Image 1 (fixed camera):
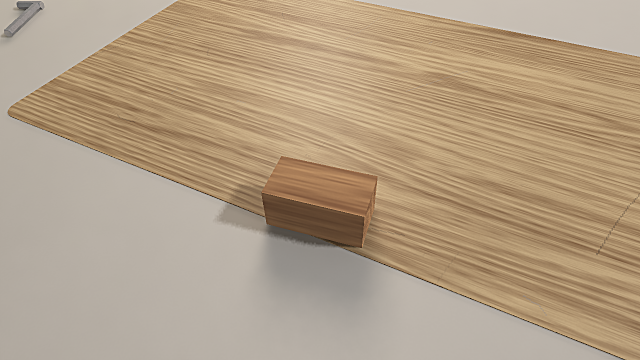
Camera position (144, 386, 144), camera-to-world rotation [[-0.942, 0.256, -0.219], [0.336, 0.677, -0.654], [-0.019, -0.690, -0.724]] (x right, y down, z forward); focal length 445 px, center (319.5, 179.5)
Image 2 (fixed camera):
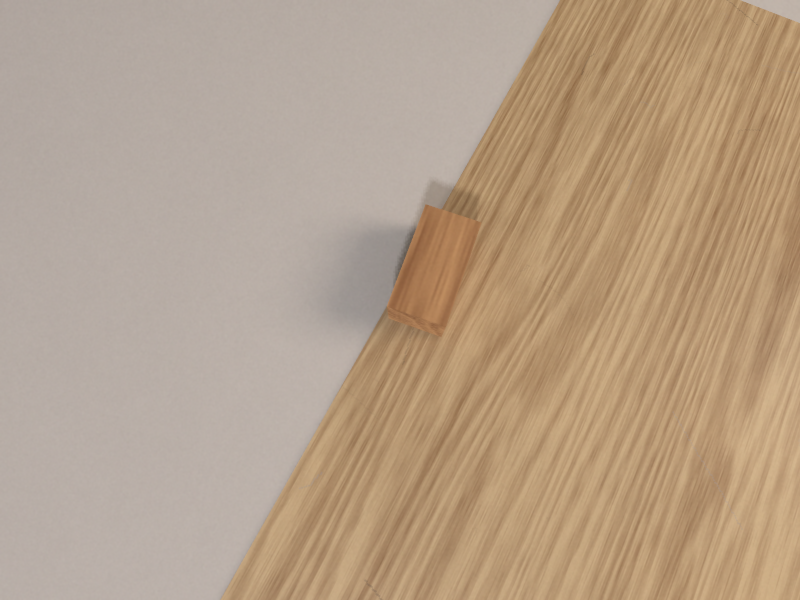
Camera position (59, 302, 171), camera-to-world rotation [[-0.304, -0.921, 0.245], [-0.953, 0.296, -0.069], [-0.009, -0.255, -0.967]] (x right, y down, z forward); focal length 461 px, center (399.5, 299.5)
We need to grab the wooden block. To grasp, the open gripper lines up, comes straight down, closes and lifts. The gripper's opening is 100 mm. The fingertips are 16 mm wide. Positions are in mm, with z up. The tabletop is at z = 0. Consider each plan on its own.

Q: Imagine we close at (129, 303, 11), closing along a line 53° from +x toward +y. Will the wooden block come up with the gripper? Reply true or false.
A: true

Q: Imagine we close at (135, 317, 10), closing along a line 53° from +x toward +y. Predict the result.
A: A finger hits the wooden block on the way in.

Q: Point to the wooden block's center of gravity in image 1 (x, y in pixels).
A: (320, 200)

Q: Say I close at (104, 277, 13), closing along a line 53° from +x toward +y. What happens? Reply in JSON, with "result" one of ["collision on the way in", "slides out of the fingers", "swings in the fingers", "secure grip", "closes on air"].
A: {"result": "secure grip"}

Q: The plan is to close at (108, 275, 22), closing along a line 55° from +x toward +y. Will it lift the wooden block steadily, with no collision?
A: No

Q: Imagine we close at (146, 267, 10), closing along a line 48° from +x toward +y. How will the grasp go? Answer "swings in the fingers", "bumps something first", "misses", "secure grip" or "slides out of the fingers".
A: misses

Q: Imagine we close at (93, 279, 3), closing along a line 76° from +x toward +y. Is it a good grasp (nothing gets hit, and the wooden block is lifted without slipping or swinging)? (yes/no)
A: yes

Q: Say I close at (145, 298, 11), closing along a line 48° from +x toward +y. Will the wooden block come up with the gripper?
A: No.

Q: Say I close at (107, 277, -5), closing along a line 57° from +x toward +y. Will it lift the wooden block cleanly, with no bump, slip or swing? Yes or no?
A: No
